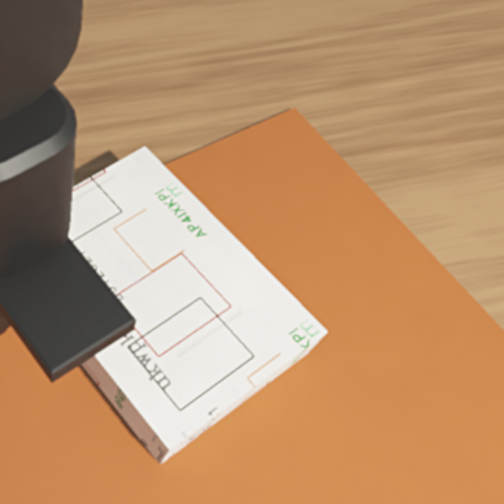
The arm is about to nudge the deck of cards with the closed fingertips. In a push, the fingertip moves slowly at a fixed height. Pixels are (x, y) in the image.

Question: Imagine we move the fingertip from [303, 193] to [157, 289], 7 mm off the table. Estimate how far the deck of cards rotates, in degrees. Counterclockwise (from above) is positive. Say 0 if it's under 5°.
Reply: 0
